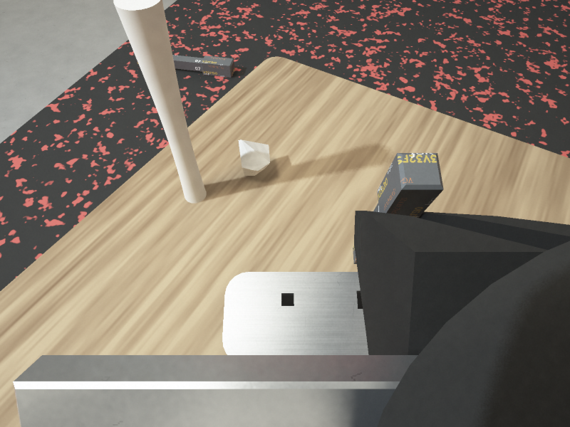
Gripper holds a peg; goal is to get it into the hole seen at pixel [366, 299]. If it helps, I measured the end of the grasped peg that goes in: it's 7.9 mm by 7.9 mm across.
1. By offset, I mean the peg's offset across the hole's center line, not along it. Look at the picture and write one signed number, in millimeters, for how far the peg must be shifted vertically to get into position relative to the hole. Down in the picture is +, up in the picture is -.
+20 mm
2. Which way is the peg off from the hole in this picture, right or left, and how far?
Left, 1 mm
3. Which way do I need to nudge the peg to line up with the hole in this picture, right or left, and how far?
Right, 1 mm
